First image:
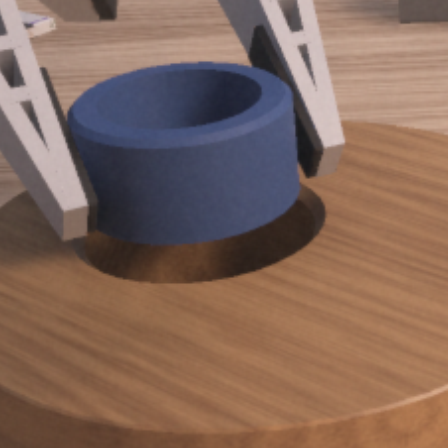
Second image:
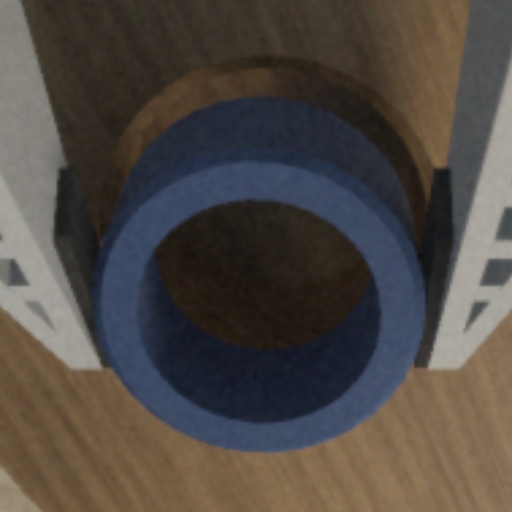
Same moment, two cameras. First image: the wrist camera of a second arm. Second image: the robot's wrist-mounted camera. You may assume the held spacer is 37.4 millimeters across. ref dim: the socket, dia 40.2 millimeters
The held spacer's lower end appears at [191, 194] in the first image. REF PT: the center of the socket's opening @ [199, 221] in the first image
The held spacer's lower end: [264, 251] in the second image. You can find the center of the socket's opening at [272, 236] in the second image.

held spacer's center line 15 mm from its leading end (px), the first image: [182, 113]
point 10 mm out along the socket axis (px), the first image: [193, 169]
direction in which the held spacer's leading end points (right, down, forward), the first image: [0.04, 0.90, 0.44]
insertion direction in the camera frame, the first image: [0.04, 0.90, 0.44]
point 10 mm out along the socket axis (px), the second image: [269, 270]
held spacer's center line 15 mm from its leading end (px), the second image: [260, 306]
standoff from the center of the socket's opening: 5.3 mm
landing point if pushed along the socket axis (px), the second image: [266, 234]
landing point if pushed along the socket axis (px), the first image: [195, 221]
